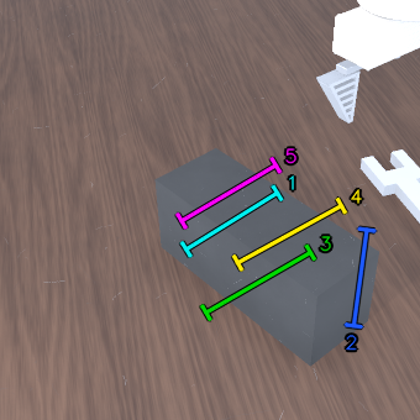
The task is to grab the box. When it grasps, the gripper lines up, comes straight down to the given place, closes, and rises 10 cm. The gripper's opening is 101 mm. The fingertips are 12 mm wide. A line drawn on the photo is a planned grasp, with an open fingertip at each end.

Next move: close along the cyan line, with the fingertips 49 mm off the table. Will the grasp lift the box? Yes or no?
Yes
